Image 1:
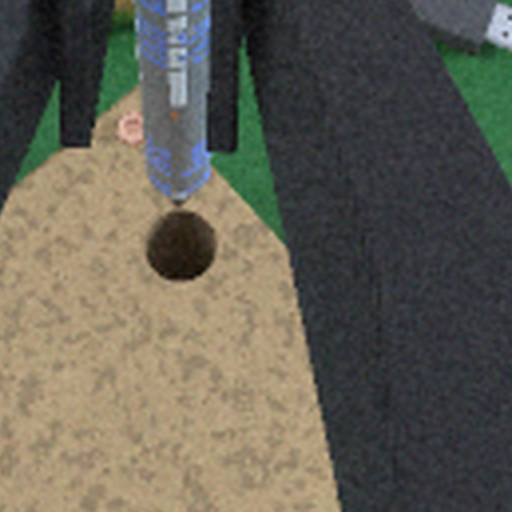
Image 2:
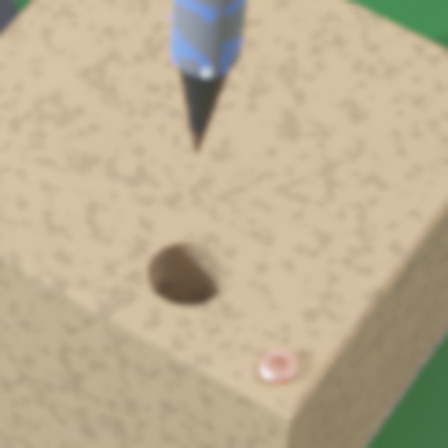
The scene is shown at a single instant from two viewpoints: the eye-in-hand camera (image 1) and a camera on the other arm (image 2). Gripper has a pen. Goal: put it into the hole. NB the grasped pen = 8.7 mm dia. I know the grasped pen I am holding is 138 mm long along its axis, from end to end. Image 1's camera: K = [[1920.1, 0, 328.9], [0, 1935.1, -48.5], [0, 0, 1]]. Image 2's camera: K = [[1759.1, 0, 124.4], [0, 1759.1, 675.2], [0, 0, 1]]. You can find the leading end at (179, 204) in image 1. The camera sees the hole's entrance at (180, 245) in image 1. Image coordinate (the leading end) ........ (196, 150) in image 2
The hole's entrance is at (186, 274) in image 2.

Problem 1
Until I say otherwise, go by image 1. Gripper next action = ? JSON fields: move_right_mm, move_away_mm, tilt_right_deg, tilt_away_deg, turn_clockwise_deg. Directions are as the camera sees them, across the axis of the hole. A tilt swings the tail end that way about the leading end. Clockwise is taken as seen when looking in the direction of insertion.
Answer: {"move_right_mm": 0.0, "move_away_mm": 0.8, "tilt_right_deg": 0, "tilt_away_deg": 0, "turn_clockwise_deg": 0}
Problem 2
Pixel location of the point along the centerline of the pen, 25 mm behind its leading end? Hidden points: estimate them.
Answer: (178, 147)
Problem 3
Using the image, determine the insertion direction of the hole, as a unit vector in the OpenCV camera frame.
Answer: [-0.06, 0.41, 0.91]
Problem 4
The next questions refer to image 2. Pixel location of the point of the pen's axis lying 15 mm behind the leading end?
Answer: (204, 64)
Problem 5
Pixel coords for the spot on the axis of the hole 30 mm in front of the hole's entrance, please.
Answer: (201, 122)
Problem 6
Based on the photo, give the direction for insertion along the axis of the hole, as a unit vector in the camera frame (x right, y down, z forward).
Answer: [-0.03, 0.43, 0.90]
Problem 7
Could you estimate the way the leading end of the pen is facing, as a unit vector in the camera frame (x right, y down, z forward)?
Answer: [-0.03, 0.43, 0.90]
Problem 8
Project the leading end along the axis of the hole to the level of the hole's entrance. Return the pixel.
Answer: (185, 269)
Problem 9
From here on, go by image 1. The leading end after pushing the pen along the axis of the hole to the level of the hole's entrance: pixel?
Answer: (180, 251)
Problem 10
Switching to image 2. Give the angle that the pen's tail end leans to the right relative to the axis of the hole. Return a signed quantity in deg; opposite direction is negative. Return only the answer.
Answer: 0
